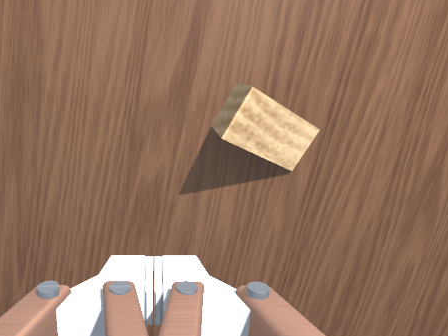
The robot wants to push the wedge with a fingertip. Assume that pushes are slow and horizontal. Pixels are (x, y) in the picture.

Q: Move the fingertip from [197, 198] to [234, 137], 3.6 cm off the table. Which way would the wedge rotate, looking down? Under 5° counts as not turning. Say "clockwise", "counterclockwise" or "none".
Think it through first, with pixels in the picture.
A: In the picture, it goes mostly up.
The center of mass is at [258, 124]. Projected to the push's height, it's at [265, 129].
The push's line passes left of the center of mass.
Pushing up, left of the center of mass, turns it clockwise.
Answer: clockwise
